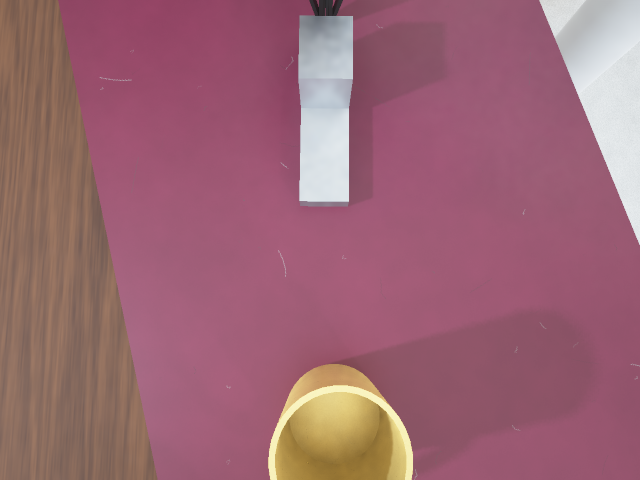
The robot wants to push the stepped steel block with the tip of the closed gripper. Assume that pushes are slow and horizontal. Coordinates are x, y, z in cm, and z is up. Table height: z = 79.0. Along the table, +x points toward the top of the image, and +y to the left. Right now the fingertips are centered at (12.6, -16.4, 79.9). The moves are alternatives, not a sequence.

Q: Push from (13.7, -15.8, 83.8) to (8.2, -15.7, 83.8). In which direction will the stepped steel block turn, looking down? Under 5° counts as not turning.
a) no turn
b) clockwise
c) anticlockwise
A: a

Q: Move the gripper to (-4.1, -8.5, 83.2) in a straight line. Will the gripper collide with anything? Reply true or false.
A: true

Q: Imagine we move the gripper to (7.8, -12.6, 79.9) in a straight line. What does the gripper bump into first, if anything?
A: The stepped steel block
